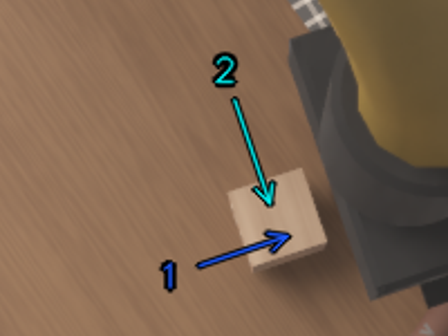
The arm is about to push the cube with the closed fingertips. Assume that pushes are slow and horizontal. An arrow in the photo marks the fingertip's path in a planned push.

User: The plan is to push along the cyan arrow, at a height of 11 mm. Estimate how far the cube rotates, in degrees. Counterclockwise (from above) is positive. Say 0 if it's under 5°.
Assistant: 0
